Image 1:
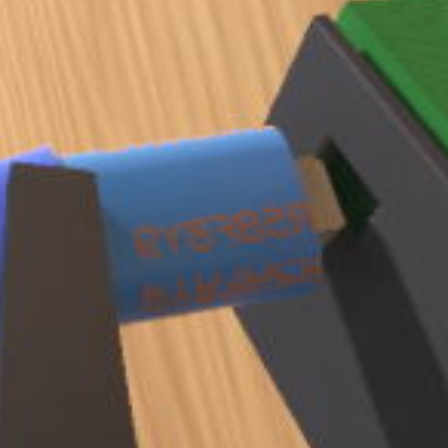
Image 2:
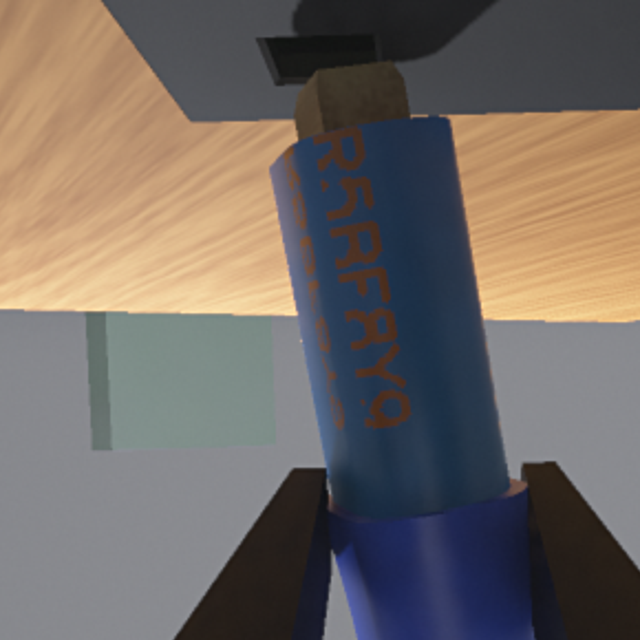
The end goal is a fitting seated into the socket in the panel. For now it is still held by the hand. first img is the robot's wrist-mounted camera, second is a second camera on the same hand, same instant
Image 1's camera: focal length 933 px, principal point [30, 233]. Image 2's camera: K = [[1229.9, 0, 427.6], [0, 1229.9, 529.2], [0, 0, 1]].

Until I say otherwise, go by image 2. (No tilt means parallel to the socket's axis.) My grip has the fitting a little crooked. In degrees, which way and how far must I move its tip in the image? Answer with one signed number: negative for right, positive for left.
-8.6°

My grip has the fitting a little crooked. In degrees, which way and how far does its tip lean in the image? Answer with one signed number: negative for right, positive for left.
8.6°

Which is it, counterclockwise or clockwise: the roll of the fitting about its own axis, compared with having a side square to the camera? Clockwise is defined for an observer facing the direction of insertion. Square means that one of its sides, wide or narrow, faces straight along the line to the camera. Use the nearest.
clockwise

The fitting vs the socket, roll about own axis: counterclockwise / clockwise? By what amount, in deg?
15.2 deg clockwise

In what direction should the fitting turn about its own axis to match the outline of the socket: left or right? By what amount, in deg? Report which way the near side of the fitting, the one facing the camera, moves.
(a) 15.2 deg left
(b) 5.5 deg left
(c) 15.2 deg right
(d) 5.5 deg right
a

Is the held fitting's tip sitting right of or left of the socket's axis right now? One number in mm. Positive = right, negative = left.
1.6

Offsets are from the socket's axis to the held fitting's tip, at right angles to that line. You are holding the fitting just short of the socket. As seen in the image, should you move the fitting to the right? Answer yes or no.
No

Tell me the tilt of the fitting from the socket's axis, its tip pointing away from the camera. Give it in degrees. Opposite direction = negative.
-5.7

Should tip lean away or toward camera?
away

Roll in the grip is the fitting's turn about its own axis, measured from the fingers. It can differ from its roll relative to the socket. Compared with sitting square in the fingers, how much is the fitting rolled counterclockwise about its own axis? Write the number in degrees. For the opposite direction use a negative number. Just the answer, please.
-15.7
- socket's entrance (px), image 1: [338, 193]
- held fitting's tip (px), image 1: [324, 202]
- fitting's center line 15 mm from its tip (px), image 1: [219, 219]
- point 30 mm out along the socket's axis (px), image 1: [137, 225]
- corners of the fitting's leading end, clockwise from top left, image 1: [322, 161], [345, 223], [327, 242], [306, 183]
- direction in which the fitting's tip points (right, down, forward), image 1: [0.98, -0.15, 0.15]
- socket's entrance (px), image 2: [324, 61]
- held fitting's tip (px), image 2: [343, 77]
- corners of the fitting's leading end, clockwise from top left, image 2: [317, 70], [391, 60], [366, 84], [297, 93]
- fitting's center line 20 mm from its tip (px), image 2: [384, 313]
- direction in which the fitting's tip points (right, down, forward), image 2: [-0.17, -0.97, -0.18]
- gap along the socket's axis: 1.4 mm
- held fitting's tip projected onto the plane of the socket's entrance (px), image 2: [342, 61]
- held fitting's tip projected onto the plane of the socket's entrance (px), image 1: [333, 201]

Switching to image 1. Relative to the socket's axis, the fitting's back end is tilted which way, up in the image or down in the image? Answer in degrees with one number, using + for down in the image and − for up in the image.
0.1

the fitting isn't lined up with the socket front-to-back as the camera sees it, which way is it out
back, away from the camera

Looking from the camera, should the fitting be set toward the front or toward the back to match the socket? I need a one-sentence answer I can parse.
It should be set toward the front.
